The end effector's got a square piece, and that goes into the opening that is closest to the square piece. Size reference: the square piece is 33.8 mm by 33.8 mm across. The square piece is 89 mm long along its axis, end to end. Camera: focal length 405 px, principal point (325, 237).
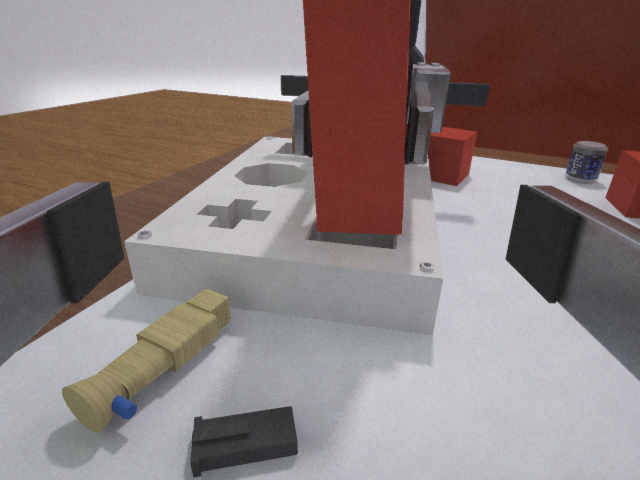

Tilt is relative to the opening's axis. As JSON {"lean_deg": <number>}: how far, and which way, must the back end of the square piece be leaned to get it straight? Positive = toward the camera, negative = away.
{"lean_deg": 2}
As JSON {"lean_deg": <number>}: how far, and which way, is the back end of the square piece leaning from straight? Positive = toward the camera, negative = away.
{"lean_deg": -2}
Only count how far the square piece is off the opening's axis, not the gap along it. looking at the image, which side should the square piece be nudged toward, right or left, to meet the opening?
left
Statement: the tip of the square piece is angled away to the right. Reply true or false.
true
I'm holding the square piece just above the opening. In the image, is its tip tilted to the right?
Yes
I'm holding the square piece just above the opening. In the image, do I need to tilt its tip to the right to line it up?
No
